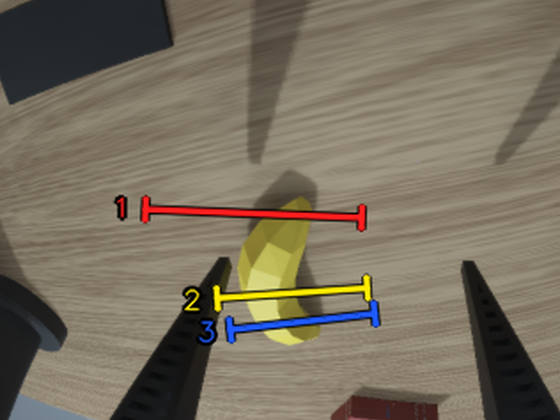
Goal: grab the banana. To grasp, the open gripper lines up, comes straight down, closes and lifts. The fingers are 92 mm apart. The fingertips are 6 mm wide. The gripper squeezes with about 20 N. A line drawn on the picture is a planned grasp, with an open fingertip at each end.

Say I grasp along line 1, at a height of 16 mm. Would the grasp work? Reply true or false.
false
